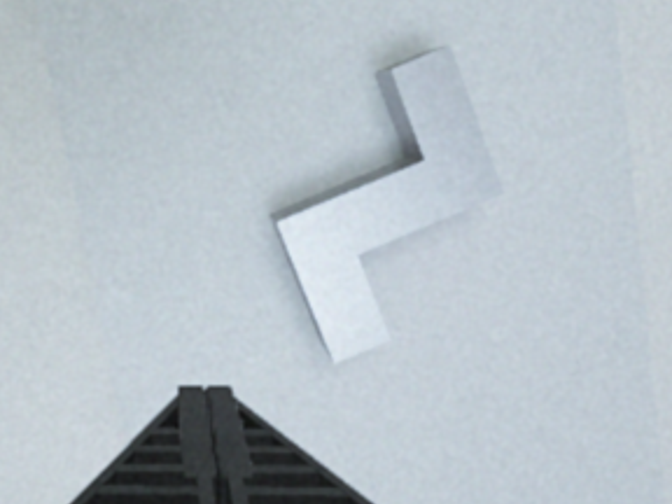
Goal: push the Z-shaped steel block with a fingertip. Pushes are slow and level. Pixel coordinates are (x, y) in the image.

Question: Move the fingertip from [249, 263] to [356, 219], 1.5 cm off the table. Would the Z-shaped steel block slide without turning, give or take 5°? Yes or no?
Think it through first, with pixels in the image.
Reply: In the image, it goes mostly right.
The center of mass is at [382, 204].
The push's line passes through the center of mass.
Pushing right, through the center of mass, slides it with almost no turn.
Answer: Yes
